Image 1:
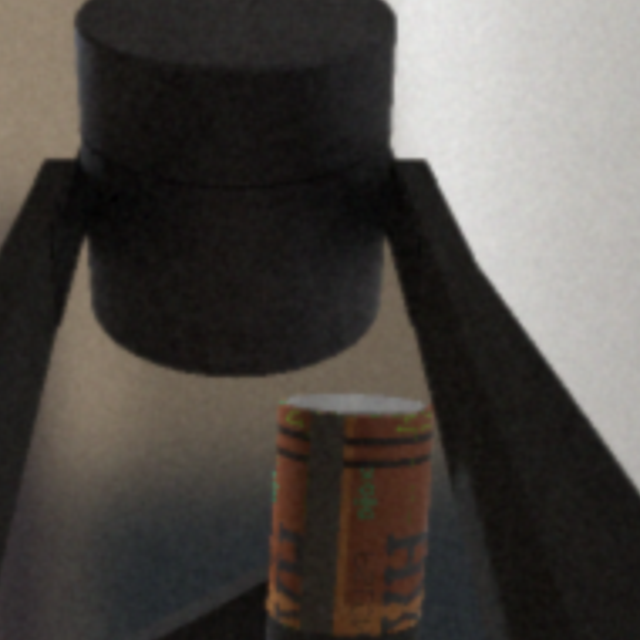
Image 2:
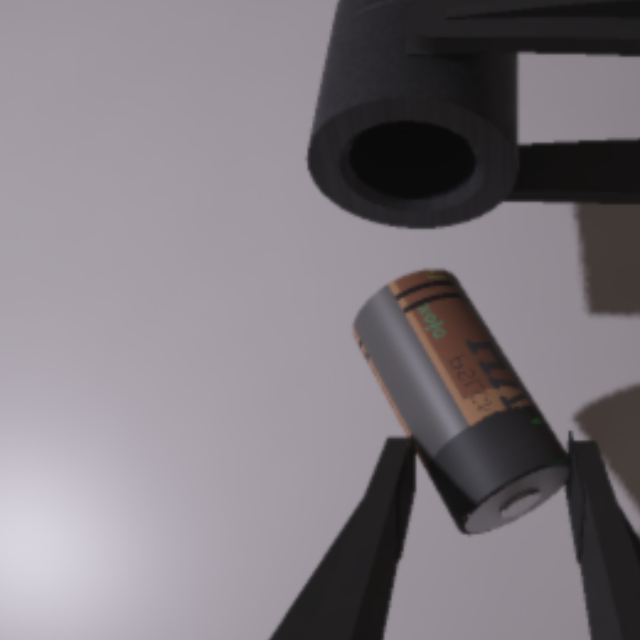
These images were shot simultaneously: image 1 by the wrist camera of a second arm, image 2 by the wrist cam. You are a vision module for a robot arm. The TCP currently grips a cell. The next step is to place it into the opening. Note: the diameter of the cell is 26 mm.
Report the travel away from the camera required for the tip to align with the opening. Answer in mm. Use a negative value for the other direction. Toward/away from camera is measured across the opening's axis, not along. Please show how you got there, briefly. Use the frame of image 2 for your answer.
Image 2: tip at [406, 308], opening at [411, 169]
Image 1: tip at [356, 403], opening at [235, 292]
Let g be the gap along the axis, d the offset away from image 2's camera, and s the offset to the right in image 2
s ≈ 1.4 mm
In image 2 it looks 30.4 mm out along the axis: 0.79 g + 0.62 d = 30.4
In image 1 it looks 20.1 mm across the axis (right is positive): 0.99 d + 0.12 s = 20.1
Solving: g = 22.7 mm, d = 20.1 mm
Answer: -20.1
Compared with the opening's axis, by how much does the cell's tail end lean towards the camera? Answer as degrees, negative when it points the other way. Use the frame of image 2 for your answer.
7
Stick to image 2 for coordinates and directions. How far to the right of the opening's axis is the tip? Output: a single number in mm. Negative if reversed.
1.4
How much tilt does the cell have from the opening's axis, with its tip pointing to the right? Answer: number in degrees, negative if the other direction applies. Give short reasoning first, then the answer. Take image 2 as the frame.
Tip at [406, 308]
50 mm back along its center line: [518, 500]
If it were straight, that would be at [391, 532]
The difference has a component of 124.1 px to the right
At about 5.11 px/mm, that's 124.1 / 5.11 = 24.3 mm
Its tail end leans asin(24.3 / 50) = 29° that way, so its tip points to the left
Answer: -29
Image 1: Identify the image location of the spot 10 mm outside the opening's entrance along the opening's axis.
[235, 345]
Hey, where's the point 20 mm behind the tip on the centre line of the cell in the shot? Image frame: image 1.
[350, 519]
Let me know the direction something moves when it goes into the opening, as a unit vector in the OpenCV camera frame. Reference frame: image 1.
[0.00, -0.92, -0.39]
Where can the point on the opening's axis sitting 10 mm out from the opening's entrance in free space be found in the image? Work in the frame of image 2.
[408, 207]
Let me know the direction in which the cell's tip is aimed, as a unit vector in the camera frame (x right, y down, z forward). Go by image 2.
[-0.48, -0.78, 0.41]
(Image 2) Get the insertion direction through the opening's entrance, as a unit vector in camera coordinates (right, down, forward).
[0.02, -0.90, 0.43]
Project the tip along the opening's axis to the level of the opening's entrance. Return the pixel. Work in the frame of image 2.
[413, 223]
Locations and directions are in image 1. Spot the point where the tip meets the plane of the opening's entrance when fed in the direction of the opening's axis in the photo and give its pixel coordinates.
[364, 288]
